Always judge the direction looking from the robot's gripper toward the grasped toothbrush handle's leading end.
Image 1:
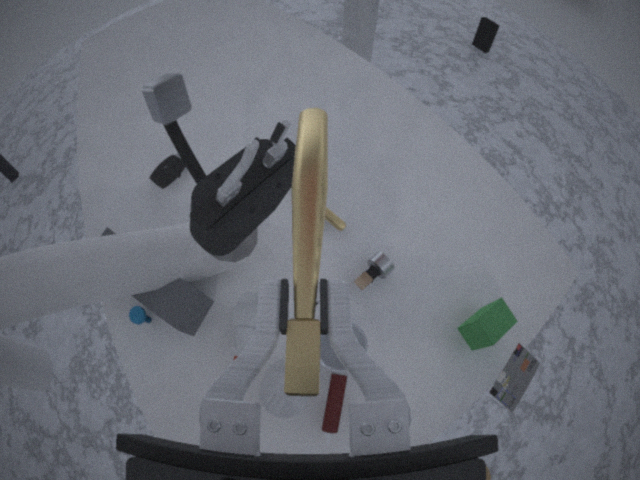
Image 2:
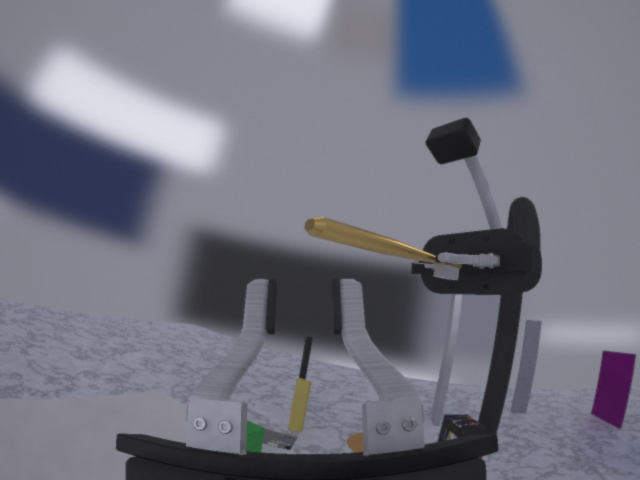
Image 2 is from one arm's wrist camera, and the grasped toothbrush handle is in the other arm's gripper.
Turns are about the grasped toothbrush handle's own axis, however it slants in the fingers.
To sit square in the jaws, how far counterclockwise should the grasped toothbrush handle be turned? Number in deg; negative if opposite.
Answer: -4
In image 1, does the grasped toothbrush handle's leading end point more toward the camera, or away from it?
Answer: away
